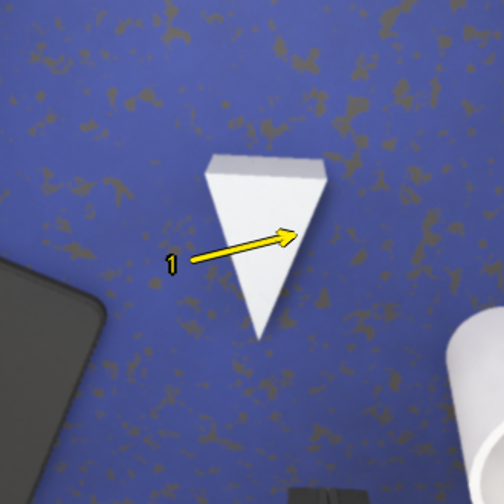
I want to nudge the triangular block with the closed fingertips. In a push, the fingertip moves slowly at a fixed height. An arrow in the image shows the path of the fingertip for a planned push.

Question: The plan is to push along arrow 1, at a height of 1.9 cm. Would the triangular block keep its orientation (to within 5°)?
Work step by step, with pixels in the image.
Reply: The push goes from [192, 260] to [292, 235].
In the image, it goes mostly right.
The center of mass is at [264, 222].
The push's line passes below the center of mass.
Pushing right, below the center of mass, turns it counterclockwise.
Answer: No.
